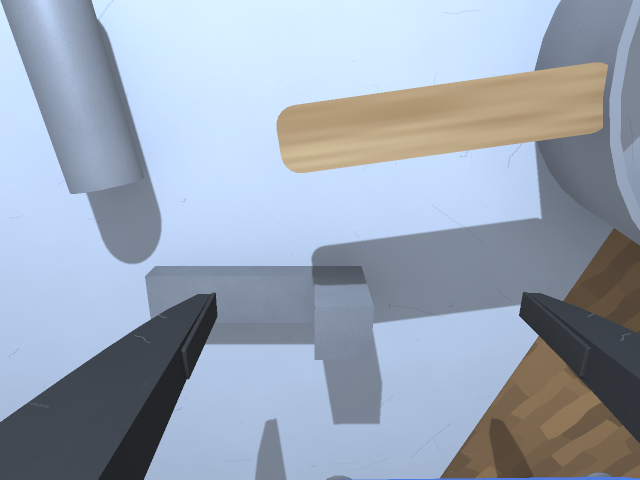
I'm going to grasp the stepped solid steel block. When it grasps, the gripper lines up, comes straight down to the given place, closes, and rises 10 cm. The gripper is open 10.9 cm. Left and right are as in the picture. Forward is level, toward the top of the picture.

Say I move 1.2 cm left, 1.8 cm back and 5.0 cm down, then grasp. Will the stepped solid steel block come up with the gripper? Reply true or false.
true

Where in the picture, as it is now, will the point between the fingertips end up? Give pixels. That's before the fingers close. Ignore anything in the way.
[330, 289]

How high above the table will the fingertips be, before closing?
2.0 cm
